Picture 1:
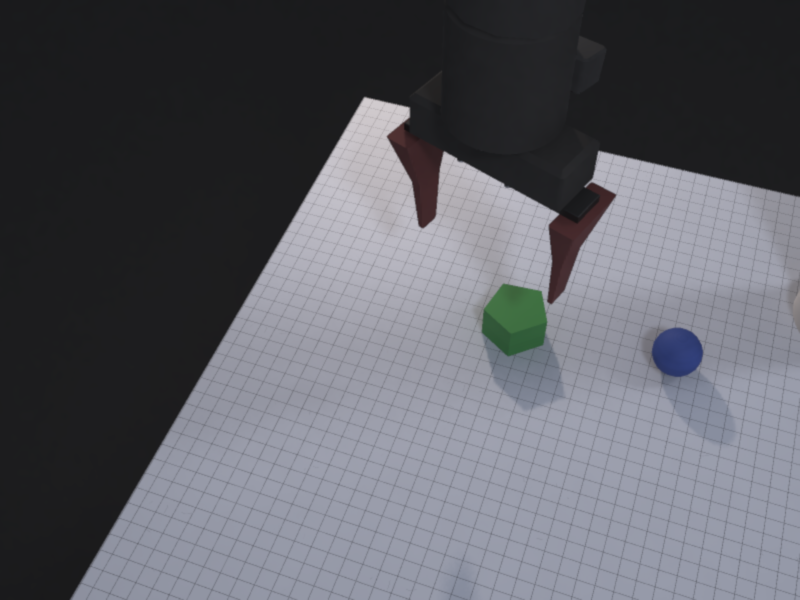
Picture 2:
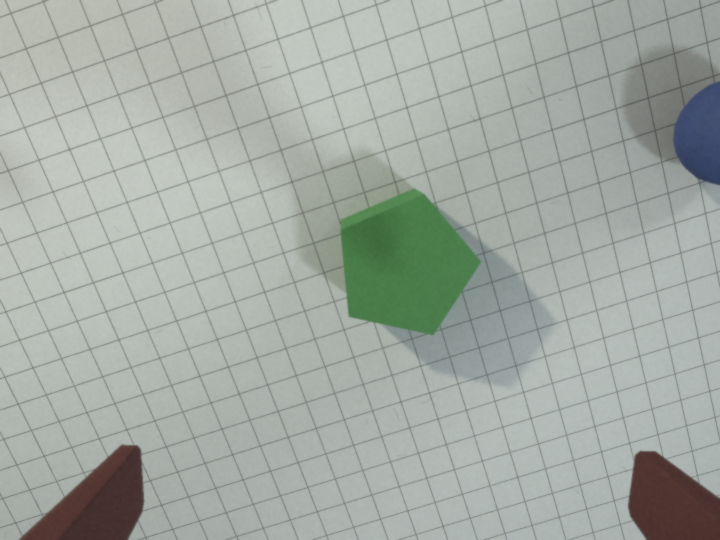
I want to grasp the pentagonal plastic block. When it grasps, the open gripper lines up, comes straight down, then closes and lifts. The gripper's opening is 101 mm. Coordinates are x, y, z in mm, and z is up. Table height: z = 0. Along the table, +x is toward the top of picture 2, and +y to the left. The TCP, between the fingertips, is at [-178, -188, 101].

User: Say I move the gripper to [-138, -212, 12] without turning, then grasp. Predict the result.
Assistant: It's held firmly, and lifts cleanly.

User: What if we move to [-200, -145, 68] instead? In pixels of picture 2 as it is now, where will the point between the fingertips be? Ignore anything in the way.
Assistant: [220, 483]

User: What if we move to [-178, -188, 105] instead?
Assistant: [391, 488]

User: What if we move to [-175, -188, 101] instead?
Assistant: [387, 463]

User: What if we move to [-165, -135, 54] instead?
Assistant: [190, 342]

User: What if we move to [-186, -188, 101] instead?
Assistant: [389, 510]

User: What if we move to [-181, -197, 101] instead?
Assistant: [433, 489]

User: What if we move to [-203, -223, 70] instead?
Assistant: [510, 494]

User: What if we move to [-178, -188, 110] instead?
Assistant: [393, 506]
